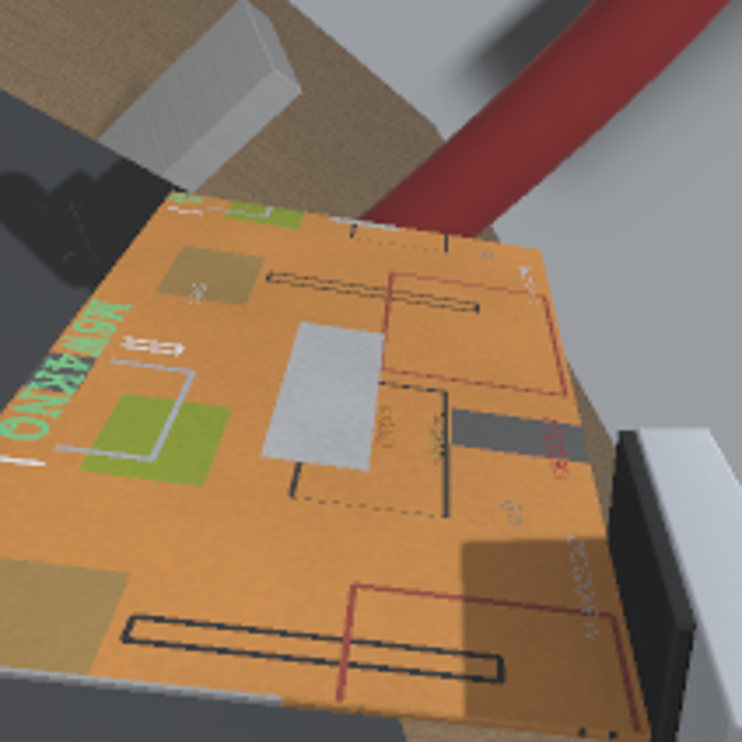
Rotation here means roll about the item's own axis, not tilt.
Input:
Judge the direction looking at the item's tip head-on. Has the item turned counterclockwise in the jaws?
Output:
yes

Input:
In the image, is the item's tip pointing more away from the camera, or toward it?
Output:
away

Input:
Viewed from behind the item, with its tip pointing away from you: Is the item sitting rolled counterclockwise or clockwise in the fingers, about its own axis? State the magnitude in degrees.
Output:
9 degrees clockwise

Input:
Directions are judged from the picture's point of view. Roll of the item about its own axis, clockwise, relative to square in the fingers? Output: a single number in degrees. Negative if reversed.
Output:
9

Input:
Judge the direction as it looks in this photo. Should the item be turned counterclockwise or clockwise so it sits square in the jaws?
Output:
counterclockwise
